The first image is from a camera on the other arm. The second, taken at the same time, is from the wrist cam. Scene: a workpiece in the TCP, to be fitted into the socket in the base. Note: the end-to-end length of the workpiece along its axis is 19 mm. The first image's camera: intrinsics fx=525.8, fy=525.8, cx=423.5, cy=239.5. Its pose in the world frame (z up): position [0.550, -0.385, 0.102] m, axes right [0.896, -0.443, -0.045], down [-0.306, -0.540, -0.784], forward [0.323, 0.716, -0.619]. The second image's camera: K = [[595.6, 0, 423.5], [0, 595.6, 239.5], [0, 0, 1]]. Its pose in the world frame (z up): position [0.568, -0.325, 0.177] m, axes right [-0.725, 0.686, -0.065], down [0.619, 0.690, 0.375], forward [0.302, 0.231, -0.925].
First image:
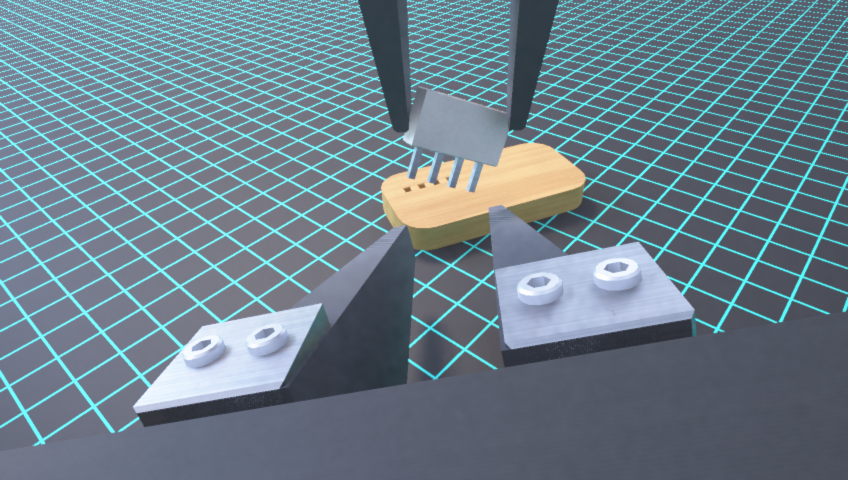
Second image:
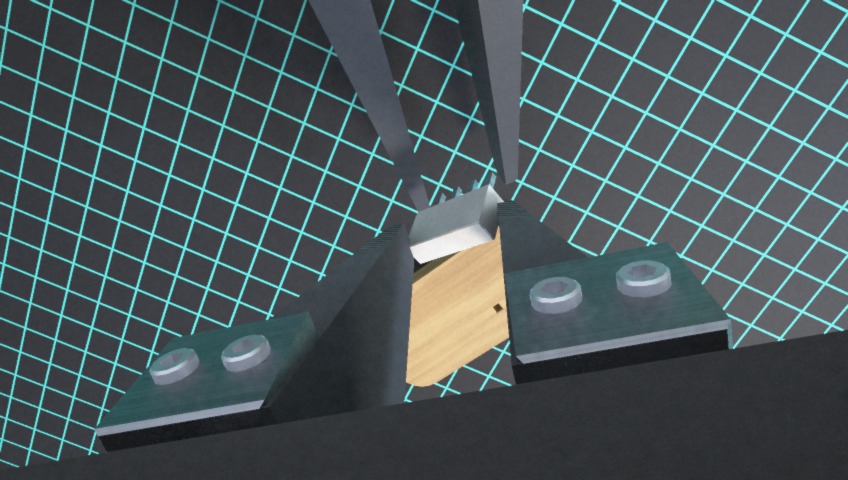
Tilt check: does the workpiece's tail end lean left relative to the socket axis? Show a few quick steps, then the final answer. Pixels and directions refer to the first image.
Leading end at (441, 184)
10 mm back along its center line: (454, 142)
If it were straight, that would be at (440, 145)
The difference has a component of 14.7 px right
At about 4.58 px/mm, that's 14.7 / 4.58 = 3.2 mm
Its tail end leans asin(3.2 / 10) = 19° that way, so its leading end points left
Answer: No
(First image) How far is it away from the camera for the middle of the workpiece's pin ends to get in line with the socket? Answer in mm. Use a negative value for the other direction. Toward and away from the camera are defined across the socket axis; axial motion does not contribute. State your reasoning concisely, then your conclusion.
The first image: leading end at (441, 184), socket at (429, 184)
The second image: leading end at (466, 186), socket at (517, 295)
Let g be the gap along the axis, d the offset away from the first image's camera, and s the offset to the right in the first image
s ≈ 3.1 mm
In the first image it looks -0.3 mm out along the axis: 0.85 g + 0.53 d - 0.01 s = -0.3
In the second image it looks -27.9 mm out along the axis: 0.46 g + 0.88 d + 0.08 s = -27.9
Solving: g = 29.1 mm, d = -47.2 mm
Answer: 47.2
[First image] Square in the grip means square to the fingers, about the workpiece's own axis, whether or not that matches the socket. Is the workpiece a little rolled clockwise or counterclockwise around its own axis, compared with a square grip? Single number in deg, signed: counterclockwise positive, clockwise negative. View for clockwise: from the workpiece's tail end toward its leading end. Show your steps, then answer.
Across its leading end, its midline runs from (407, 177) to (473, 191)
Square in the fingers, that would run from (405, 174) to (476, 195)
So it's rolled about 24° counterclockwise
Answer: 24
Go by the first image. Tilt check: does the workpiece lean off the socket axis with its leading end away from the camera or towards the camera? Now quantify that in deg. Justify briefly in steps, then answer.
If it were straight, the workpiece would be seen about 58° from end-on
It's seen about 81° from end-on
Its tail end leans 81 - 58 = 23° away from the camera, so its leading end points towards the camera
Answer: Towards, 23 degrees
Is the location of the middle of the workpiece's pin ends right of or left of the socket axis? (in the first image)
Right
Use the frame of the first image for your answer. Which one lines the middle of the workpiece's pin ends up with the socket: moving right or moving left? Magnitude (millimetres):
Left, 3.1 mm
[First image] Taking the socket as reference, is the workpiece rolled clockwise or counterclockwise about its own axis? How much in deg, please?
Clockwise, 4 degrees
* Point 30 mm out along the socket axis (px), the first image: (425, 98)
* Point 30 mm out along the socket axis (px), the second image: (526, 347)
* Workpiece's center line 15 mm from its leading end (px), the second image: (452, 230)
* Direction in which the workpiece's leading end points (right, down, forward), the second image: [0.26, -0.73, 0.63]
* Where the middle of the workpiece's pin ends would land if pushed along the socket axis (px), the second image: (466, 156)
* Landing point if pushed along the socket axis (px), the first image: (444, 280)
